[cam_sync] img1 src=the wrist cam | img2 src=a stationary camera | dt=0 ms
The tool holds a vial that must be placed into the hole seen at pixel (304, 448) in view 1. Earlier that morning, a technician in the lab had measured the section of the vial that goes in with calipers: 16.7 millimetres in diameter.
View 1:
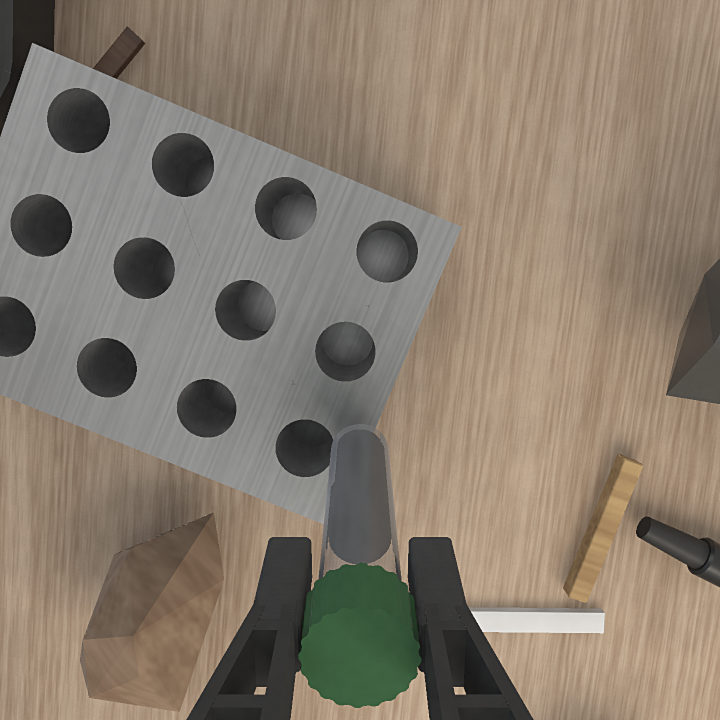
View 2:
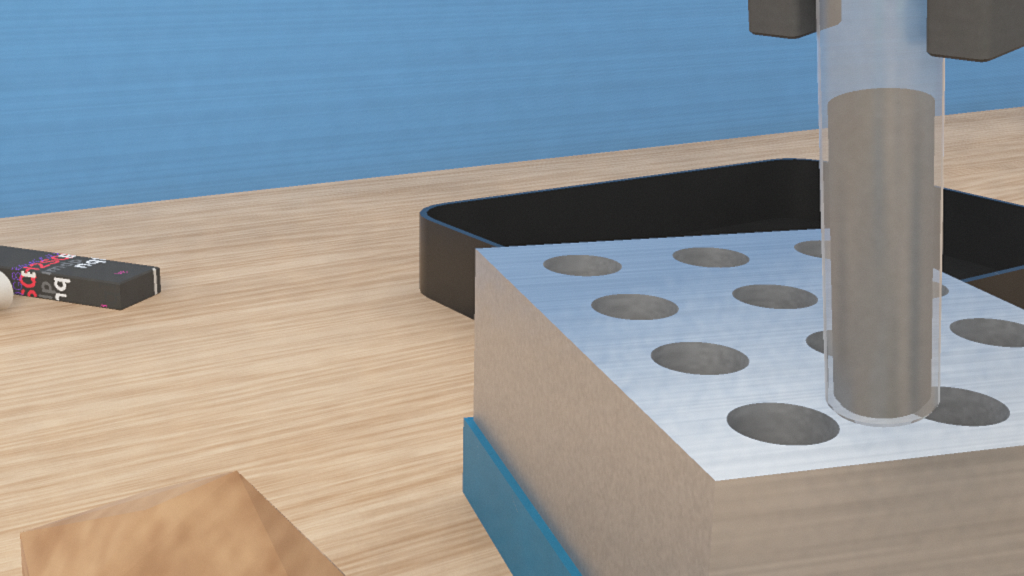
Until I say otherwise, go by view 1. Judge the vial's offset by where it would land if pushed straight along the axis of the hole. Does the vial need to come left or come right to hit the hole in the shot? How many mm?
Left, 17 mm
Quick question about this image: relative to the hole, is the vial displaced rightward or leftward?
It's displaced rightward.
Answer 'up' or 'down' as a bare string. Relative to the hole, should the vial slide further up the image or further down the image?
down
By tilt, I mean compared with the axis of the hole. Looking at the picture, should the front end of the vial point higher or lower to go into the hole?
lower
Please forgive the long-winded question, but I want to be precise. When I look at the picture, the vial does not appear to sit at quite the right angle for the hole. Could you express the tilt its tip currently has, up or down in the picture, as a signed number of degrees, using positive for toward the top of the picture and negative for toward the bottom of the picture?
+10.0°
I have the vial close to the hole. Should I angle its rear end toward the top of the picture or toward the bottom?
Top
